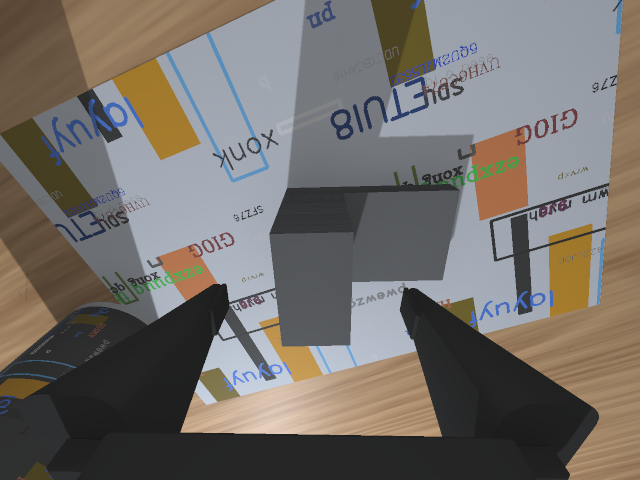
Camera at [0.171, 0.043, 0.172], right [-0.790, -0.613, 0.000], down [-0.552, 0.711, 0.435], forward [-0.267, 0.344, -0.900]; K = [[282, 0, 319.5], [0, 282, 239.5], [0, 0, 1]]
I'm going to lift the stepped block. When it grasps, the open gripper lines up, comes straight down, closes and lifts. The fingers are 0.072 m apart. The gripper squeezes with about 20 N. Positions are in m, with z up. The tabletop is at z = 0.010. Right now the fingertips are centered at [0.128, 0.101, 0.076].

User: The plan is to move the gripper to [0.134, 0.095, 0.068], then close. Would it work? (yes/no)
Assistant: yes

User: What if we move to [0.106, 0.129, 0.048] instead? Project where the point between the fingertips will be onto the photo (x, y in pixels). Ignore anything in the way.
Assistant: [317, 317]

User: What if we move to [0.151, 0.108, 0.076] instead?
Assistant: [259, 278]

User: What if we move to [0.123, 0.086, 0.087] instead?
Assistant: [351, 294]

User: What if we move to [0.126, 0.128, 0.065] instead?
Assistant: [285, 320]

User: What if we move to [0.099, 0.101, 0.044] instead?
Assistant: [358, 286]

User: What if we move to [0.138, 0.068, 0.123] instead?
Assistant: [370, 308]

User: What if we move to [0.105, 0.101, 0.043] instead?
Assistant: [350, 280]

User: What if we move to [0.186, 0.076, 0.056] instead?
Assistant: [238, 149]
